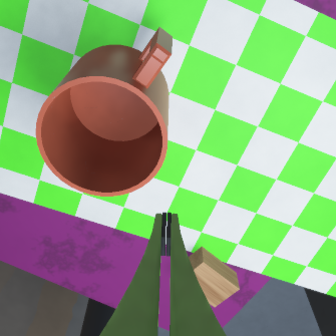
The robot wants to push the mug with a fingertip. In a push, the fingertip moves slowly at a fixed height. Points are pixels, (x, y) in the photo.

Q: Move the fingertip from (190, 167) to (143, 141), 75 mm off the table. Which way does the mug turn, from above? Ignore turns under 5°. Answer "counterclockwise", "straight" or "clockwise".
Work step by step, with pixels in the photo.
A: In the photo, it goes mostly left.
The center of mass is at (116, 106). Projected to the push's height, it's at (110, 124).
The push's line passes through the center of mass.
Pushing left, through the center of mass, slides it with almost no turn.
Answer: straight
